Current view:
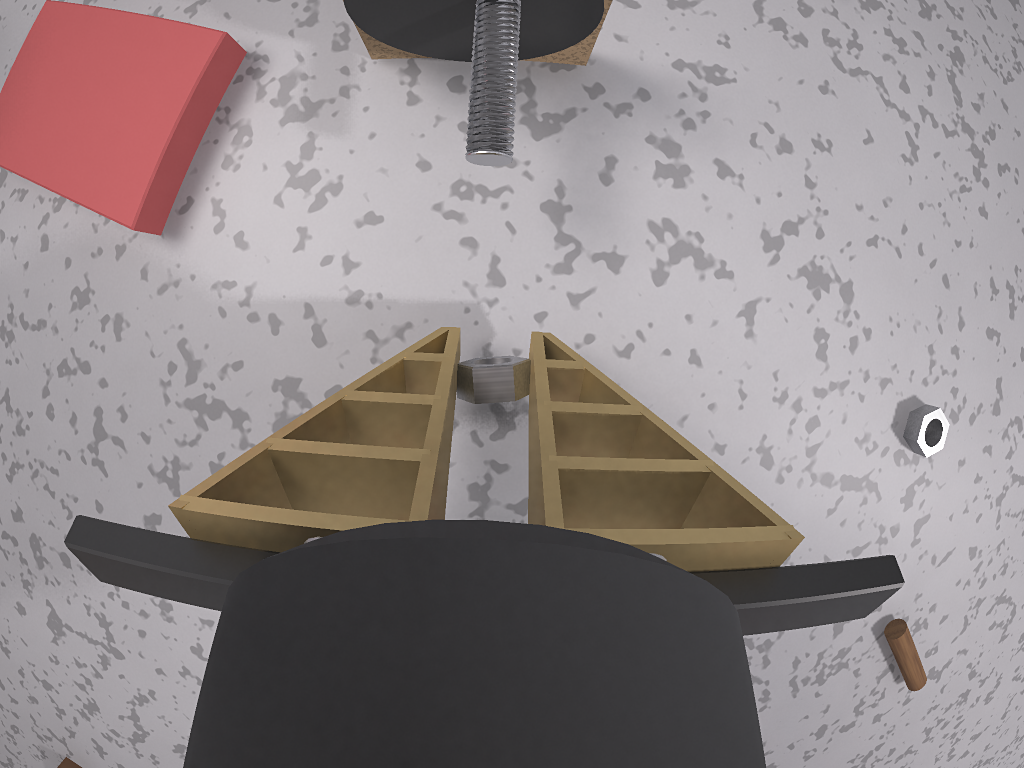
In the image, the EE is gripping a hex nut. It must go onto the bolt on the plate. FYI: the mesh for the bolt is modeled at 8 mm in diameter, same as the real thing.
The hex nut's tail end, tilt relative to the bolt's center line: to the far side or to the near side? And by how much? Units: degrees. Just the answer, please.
3° to the far side
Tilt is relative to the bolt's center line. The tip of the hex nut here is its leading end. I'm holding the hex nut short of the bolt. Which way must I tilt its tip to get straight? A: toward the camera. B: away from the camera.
B
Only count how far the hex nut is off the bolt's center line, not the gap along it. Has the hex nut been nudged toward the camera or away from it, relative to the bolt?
Away from it
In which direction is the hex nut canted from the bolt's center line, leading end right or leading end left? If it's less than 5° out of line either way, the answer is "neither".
left
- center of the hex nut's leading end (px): (492, 361)
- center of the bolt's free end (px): (489, 160)
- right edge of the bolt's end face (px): (512, 161)
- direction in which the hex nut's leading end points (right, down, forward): [-0.06, -0.98, -0.19]
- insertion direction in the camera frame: [0.04, -0.99, -0.14]
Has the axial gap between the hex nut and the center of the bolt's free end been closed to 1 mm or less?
no
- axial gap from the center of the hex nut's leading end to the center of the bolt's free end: 34 mm
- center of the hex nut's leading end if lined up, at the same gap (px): (479, 370)
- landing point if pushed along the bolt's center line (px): (500, 184)
